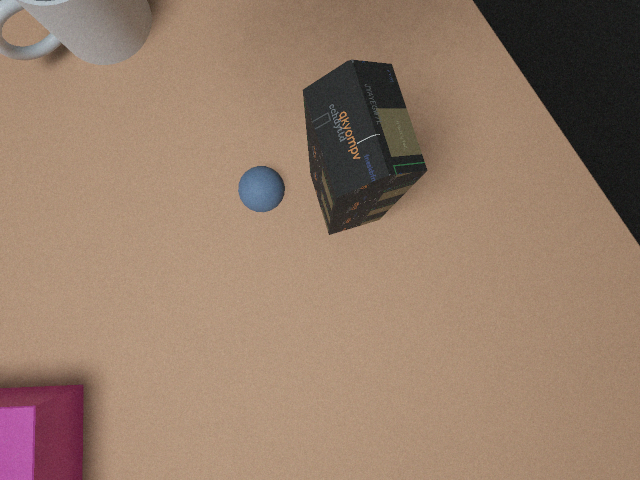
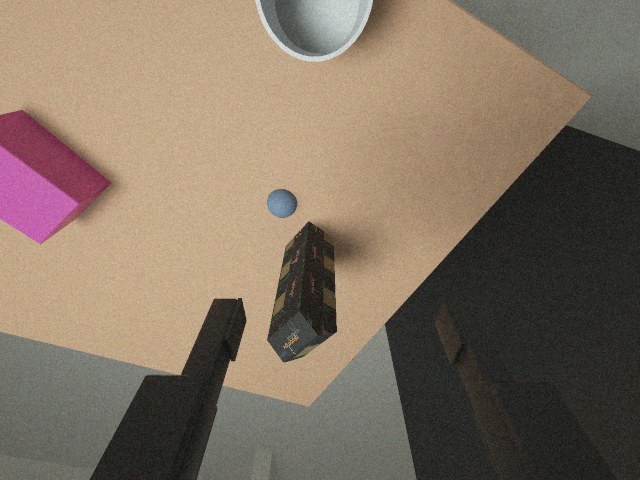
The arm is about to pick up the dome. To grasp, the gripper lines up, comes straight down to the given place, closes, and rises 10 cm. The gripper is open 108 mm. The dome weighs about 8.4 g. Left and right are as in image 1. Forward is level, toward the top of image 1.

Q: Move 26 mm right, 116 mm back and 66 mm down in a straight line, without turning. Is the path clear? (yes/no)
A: no
